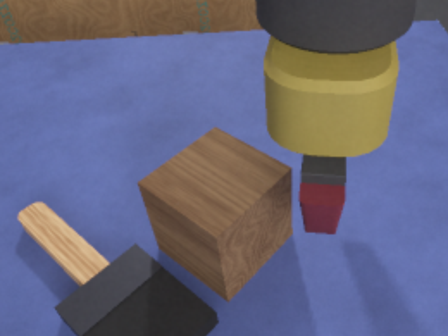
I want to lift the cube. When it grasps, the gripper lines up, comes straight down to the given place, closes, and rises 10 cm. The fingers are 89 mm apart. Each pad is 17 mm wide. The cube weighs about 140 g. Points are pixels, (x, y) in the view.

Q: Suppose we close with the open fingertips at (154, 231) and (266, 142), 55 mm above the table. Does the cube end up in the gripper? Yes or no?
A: Yes
